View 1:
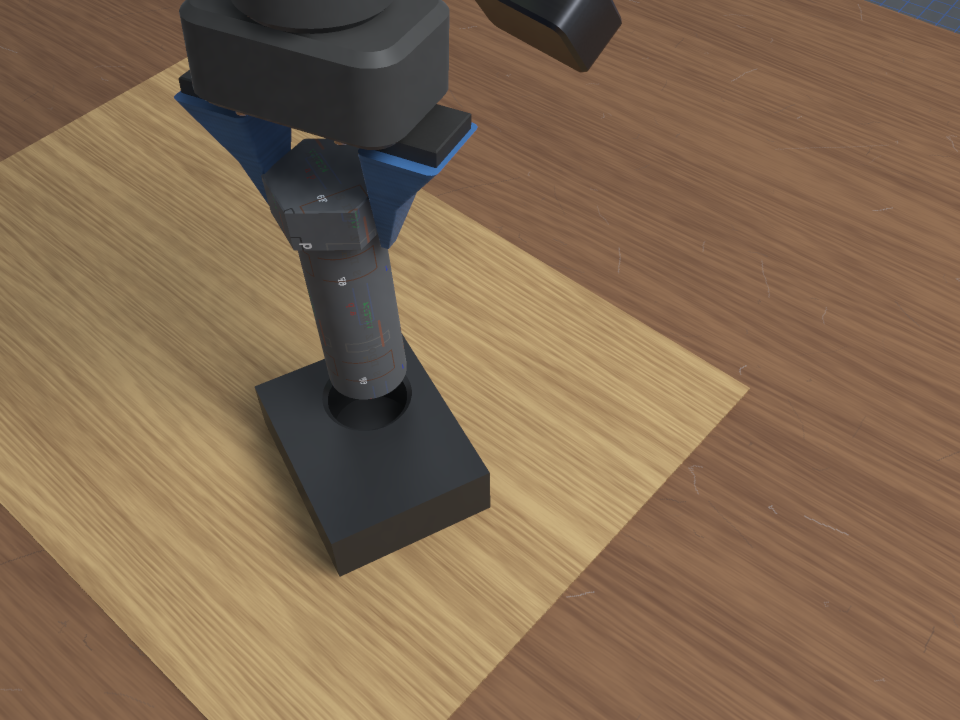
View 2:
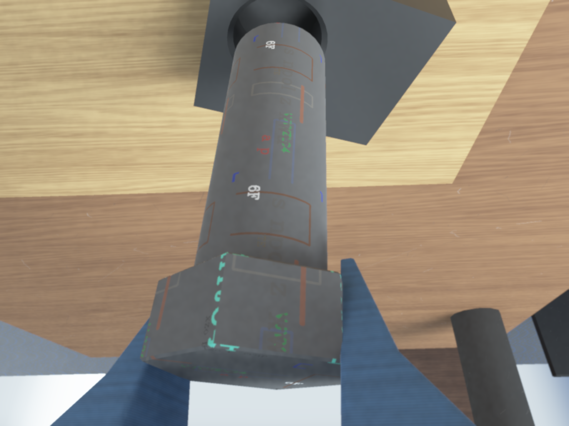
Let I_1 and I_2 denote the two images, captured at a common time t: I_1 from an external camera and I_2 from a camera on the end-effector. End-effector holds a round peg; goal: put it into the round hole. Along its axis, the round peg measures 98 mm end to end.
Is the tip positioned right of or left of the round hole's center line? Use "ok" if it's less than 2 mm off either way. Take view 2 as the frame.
ok

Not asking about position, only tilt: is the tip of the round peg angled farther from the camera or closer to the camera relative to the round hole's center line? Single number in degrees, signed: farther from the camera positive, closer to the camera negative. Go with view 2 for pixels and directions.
-0.2

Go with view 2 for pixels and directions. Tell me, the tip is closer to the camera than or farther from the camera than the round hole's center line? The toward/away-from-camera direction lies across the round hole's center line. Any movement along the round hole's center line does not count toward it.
Closer

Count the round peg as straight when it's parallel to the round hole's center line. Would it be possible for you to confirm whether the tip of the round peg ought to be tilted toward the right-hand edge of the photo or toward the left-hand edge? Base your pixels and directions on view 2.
It ought to be tilted toward the left-hand edge.

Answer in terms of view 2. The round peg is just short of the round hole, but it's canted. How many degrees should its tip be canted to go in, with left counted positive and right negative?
+3.0°
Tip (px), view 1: (368, 369)
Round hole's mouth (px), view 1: (367, 394)
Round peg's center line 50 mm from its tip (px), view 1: (349, 278)
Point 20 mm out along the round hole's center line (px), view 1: (362, 363)
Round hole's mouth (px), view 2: (277, 43)
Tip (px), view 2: (279, 65)
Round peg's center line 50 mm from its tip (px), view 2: (269, 183)
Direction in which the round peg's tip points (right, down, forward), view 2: [0.05, -0.84, 0.54]
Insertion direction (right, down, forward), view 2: [0.00, -0.84, 0.54]
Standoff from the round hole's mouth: 15.4 mm
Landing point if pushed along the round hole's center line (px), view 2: (279, 38)
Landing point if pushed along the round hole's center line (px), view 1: (371, 392)
